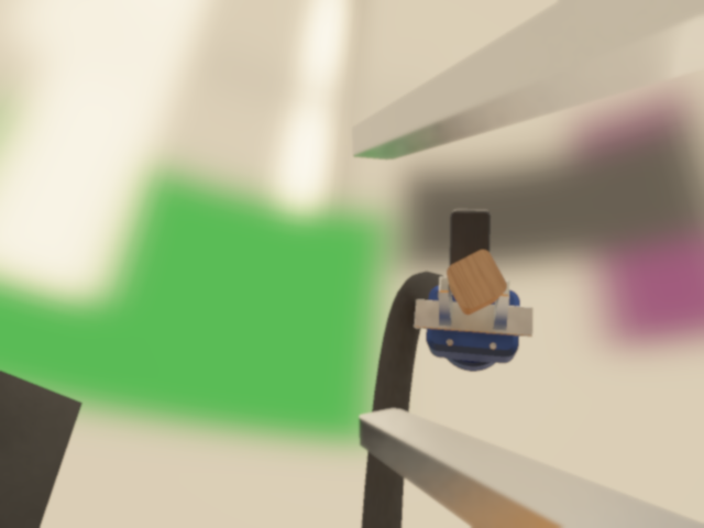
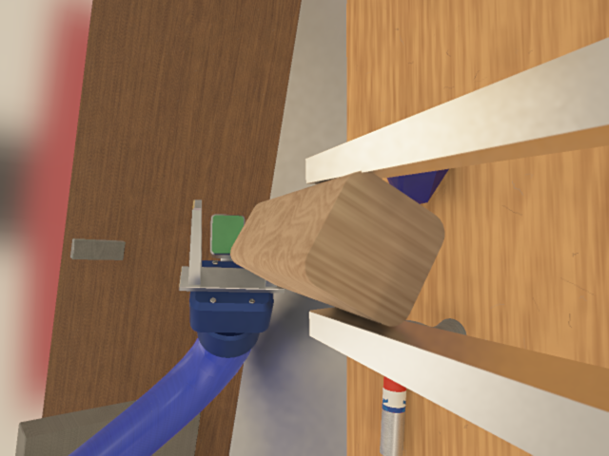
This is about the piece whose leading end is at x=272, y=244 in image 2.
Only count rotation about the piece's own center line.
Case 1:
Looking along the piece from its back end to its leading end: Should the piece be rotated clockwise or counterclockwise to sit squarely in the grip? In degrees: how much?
Counterclockwise, 31°

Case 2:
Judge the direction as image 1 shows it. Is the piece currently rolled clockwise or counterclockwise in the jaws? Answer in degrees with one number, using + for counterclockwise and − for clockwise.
31

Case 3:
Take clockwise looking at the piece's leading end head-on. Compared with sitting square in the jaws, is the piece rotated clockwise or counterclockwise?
Counterclockwise

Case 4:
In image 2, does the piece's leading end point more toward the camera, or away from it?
Away

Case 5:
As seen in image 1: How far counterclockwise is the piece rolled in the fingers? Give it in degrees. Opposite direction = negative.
31
